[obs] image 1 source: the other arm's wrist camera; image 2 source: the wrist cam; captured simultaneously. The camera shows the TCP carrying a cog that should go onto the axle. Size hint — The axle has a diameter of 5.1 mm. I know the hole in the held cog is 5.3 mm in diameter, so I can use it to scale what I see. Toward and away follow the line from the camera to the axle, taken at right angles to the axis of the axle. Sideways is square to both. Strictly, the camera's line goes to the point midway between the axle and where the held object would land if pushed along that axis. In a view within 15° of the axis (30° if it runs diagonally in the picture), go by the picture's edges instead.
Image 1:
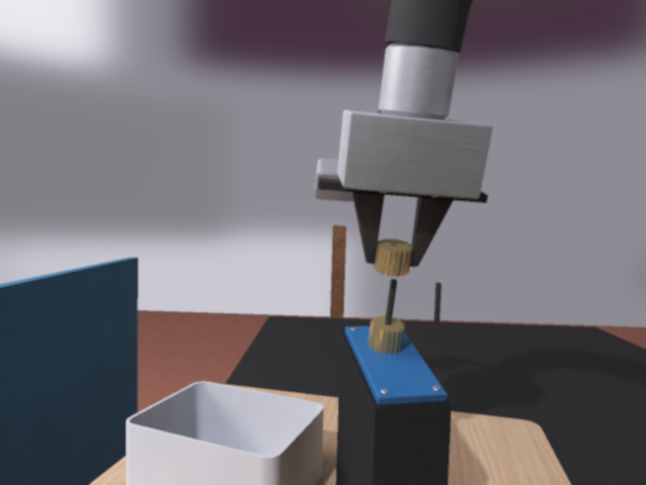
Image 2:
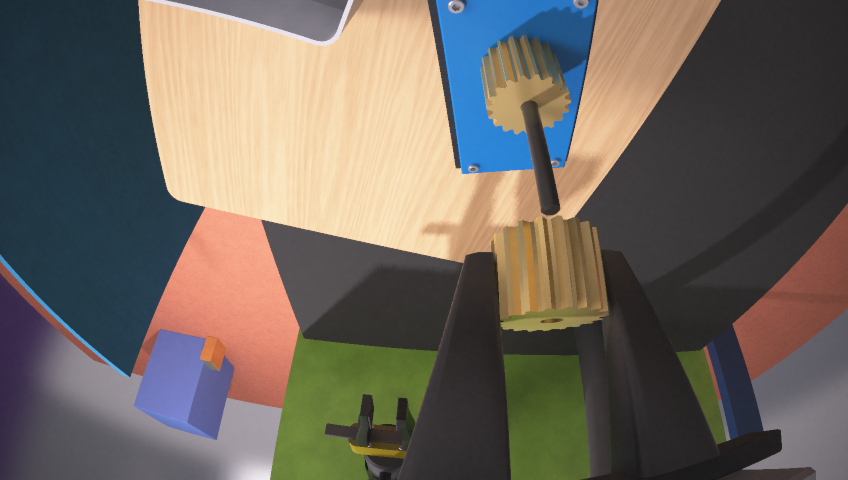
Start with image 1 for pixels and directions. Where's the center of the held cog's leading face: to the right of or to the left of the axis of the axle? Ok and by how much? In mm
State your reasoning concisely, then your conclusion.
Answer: Leading end at (391, 269), axle at (394, 279)
Gap along the axis ≈ 7.8 mm
Pushed straight on, it lands at (390, 279)
Its miss has a component of 4.1 px to the left
Scale that way ≈ 1.38 px/mm
Offset = 4.1 / 1.38 = 3.0 mm
Answer: left, 3.0 mm
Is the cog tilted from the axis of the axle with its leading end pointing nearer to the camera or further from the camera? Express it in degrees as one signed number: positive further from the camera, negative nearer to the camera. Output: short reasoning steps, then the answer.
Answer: Leading end at (391, 269)
10 mm back along its center line: (393, 256)
If it were straight, that would be at (393, 256)
The difference has a component of 0.2 px nearer to the camera
At about 0.46 px/mm, that's 0.2 / 0.46 = 0.4 mm
Its rear end leans asin(0.4 / 10) = 2° that way, so its leading end points further from the camera
Answer: 2
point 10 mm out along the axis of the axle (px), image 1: (395, 267)
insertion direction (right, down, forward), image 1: [-0.08, 0.94, 0.32]
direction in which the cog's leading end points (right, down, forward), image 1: [-0.07, 0.93, 0.36]
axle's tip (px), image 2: (551, 212)
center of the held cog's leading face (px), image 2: (544, 239)
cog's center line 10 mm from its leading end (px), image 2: (548, 280)
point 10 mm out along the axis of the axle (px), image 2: (557, 249)
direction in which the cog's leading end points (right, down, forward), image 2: [0.02, -0.92, 0.40]
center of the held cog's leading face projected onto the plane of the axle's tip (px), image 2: (540, 211)
